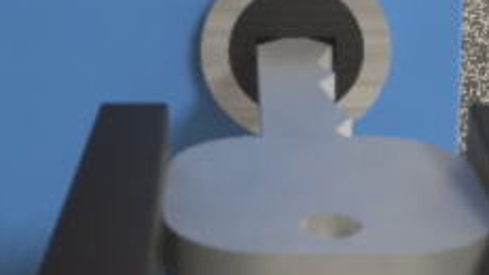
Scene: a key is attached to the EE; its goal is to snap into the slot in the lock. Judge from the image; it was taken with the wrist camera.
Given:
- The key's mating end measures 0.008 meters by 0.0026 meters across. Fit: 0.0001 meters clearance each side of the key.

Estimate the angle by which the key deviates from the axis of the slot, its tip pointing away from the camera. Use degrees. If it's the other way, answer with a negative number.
0
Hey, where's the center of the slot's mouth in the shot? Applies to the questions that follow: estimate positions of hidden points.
(296, 50)
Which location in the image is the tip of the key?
(295, 50)
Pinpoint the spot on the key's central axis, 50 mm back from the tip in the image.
(331, 253)
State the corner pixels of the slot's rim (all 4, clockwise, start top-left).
(255, 37), (336, 37), (336, 64), (255, 64)
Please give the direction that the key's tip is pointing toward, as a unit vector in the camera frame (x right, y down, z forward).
[0.01, -0.17, 0.99]
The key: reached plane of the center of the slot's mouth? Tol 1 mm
Yes
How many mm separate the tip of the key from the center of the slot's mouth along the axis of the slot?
0.2 mm
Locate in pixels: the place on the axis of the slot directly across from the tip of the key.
(296, 51)
